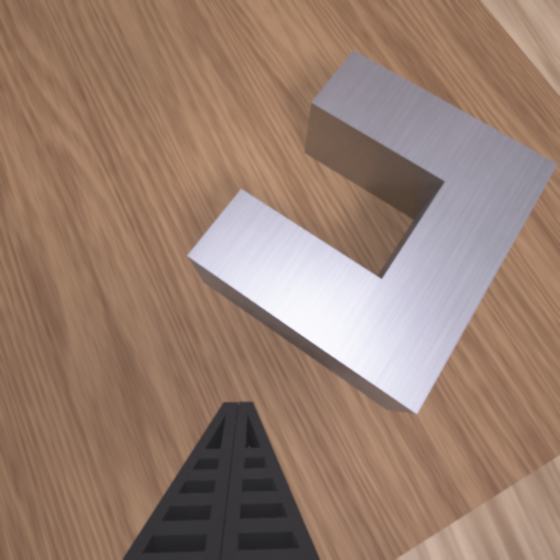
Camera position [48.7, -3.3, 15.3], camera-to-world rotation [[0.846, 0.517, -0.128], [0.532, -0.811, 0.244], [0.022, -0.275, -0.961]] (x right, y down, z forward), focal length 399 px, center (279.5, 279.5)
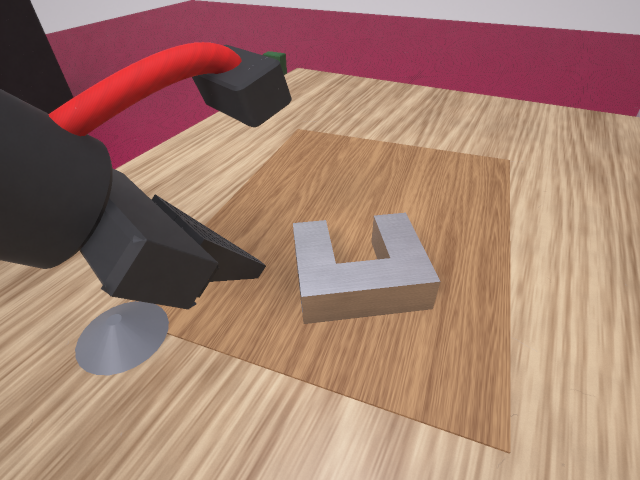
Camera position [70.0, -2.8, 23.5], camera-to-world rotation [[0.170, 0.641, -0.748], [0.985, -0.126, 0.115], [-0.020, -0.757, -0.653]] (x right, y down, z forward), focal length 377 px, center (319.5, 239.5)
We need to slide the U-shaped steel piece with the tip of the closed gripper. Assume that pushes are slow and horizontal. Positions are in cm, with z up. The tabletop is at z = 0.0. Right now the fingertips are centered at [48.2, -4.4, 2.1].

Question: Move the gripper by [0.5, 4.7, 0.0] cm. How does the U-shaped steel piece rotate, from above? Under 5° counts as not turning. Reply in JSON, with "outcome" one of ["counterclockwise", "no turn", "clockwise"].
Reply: {"outcome": "no turn"}

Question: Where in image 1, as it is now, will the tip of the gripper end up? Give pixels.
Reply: [328, 301]

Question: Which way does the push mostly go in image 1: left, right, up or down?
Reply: up

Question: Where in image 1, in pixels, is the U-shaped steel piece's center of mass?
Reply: [382, 234]

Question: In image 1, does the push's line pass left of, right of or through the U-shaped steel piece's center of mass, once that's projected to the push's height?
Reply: Through it
